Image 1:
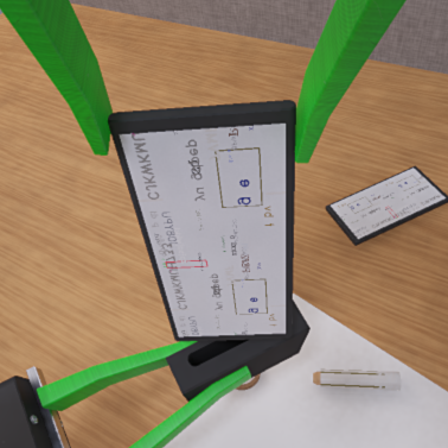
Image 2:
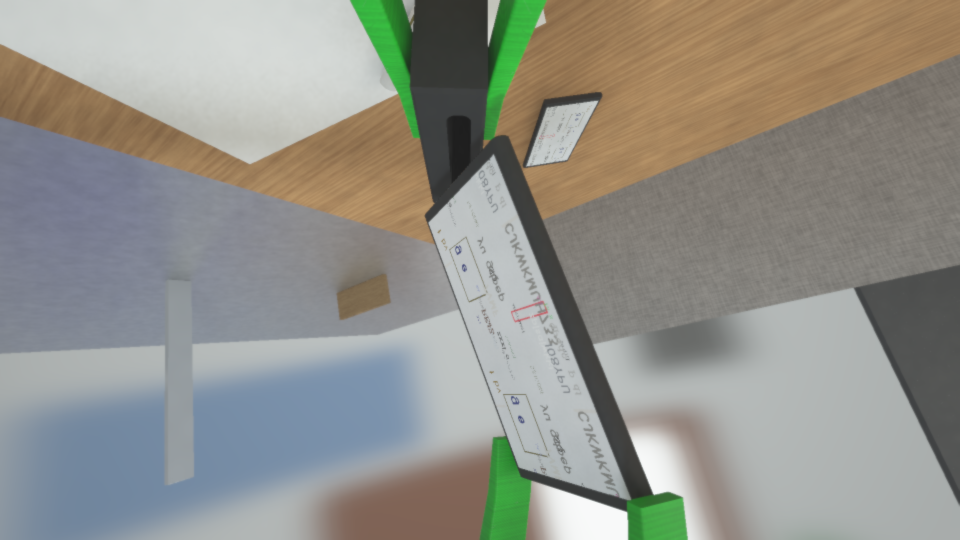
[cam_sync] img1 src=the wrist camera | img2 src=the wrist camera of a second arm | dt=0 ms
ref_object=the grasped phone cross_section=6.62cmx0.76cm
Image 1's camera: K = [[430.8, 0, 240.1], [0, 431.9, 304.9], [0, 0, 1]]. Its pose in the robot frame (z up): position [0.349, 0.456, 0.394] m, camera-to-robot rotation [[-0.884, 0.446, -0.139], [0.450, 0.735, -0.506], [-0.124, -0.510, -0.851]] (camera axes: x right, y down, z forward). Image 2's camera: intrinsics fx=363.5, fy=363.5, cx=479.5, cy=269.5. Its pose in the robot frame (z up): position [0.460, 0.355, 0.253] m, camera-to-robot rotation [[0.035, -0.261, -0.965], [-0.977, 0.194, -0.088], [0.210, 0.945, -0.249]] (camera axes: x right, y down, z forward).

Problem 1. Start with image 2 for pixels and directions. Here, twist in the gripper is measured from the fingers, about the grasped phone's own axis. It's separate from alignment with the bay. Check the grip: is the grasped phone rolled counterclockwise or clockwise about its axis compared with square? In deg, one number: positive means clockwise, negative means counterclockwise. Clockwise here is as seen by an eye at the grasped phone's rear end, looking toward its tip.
2
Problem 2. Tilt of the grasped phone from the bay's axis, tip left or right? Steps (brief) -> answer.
Tip at (459, 182)
50 mm back along its center line: (503, 297)
If it were straight, that would be at (457, 304)
The difference has a component of 47.4 px right
At about 2.61 px/mm, that's 47.4 / 2.61 = 18.2 mm
Its rear end leans asin(18.2 / 50) = 21° that way, so its tip points left
Answer: Left
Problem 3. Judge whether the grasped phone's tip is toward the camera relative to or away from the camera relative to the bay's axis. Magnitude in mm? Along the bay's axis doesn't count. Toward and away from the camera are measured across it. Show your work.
Image 2: tip at (459, 182), bay at (459, 167)
Image 1: tip at (232, 335), bay at (240, 335)
Let g be the gap along the axis, d the offset away from image 2's camera, and s the offset to the right in image 2
s ≈ -0.2 mm
In image 2 it looks 5.9 mm out along the axis: 0.87 g + 0.5 d = 5.9
In image 1 it looks -4.5 mm across the axis (right is positive): 0.91 d - 0.42 s = -4.5
Solving: g = 9.7 mm, d = -5.0 mm
Answer: Toward, 5.0 mm
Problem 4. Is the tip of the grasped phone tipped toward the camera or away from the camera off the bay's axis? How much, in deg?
Toward, 6°
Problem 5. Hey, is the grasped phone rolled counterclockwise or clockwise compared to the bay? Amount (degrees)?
Clockwise, 28°
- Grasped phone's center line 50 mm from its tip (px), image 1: (223, 269)
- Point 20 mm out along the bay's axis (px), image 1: (240, 325)
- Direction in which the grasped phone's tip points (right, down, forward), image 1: [0.08, 0.67, 0.74]
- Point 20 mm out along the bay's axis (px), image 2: (459, 210)
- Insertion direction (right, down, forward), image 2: [0.00, -0.97, 0.24]
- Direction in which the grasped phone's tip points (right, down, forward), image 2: [-0.35, -0.93, 0.11]
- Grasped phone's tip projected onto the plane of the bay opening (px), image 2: (459, 160)
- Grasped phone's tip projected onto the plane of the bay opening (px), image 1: (233, 339)
